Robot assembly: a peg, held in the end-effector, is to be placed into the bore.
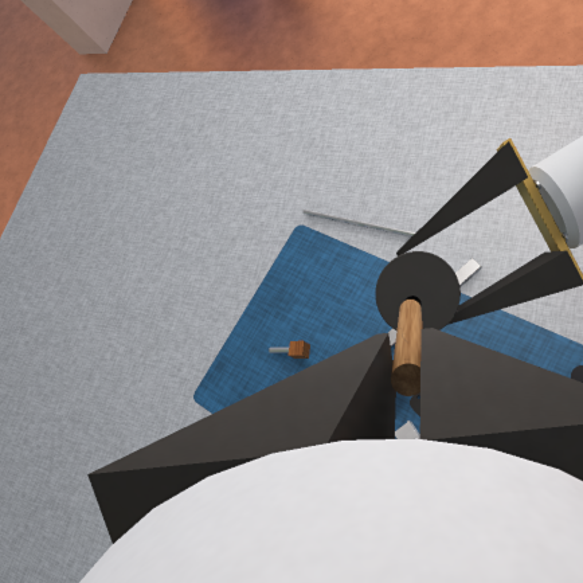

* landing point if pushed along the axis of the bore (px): (406, 298)
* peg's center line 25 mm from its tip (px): (410, 325)

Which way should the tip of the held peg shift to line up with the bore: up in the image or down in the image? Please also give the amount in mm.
3.4 mm down

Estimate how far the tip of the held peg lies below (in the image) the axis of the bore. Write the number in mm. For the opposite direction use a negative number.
-3.4

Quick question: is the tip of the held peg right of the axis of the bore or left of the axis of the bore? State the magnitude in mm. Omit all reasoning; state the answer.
3.6 mm left
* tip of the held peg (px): (410, 310)
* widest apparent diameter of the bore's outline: 17 px
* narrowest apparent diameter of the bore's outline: 17 px
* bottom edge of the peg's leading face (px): (410, 320)

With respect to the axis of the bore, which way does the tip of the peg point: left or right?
right
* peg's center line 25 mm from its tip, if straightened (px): (412, 316)
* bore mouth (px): (412, 304)

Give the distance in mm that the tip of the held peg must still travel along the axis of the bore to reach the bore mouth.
Unclear from nearly end-on: probably 52 to 79 mm. A side view would help.
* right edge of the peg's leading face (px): (421, 310)

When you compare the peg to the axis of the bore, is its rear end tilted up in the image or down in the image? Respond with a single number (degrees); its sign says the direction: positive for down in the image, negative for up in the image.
8

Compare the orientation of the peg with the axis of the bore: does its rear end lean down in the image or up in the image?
down
